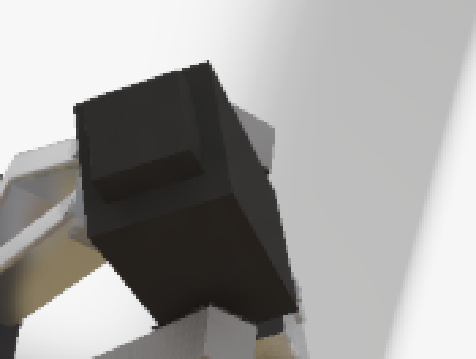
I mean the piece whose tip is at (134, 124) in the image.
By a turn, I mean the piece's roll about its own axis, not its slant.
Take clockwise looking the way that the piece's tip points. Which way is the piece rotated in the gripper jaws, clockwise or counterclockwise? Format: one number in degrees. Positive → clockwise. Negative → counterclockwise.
14
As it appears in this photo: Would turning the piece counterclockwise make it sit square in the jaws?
no
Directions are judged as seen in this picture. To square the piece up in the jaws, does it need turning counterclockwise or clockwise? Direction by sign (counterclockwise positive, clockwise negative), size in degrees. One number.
-14
